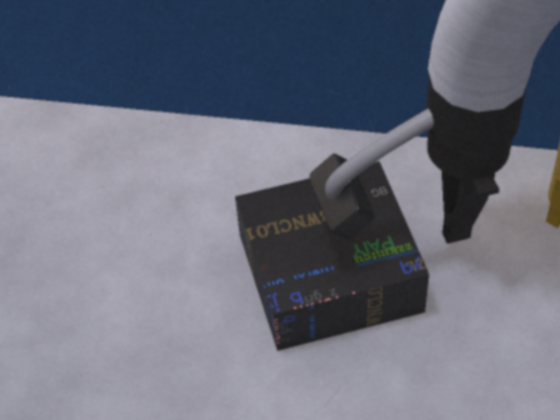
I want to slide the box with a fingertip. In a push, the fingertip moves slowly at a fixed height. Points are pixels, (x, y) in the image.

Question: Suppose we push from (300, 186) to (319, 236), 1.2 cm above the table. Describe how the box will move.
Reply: It slides along with almost no turn.
